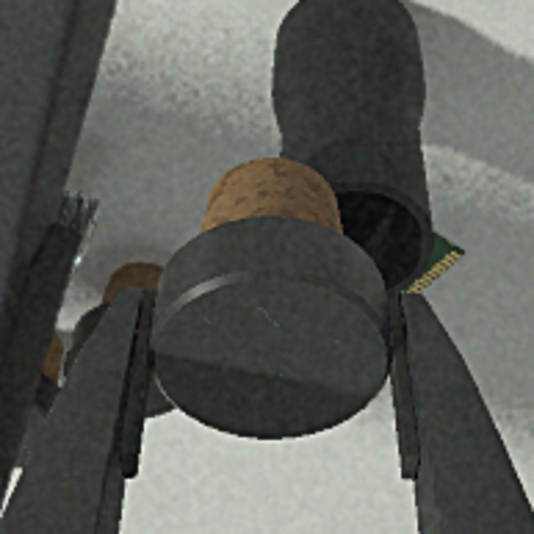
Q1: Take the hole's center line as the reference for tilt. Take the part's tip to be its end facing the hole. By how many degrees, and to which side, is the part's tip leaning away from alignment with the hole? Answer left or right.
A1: 2.0 degrees, left
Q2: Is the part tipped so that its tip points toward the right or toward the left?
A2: Its tip points toward the left.
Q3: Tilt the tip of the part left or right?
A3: Right
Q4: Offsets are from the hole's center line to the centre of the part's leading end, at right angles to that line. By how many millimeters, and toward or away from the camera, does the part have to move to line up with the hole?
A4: 14 mm away from the camera.
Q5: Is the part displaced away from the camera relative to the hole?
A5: No
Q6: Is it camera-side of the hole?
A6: Yes.
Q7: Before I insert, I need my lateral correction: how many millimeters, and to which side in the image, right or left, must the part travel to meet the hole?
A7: 16 mm, right
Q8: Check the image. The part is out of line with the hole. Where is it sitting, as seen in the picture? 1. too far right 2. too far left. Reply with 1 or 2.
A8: 2
